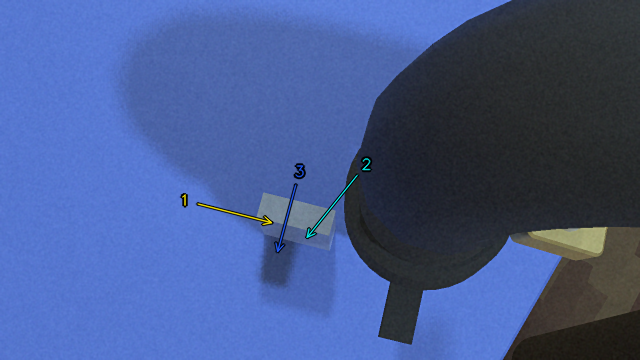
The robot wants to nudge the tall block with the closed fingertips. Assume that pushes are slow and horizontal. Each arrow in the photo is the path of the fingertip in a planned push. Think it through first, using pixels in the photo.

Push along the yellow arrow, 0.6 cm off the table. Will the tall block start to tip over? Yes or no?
Center of mass: (298, 222)
Path: (197, 203) to (271, 222)
The push is 0.6 cm up, and the edge of the base is 2.3 cm past the center of mass.
Tipping takes table friction over about 3.8, and most tables have less.
Answer: No
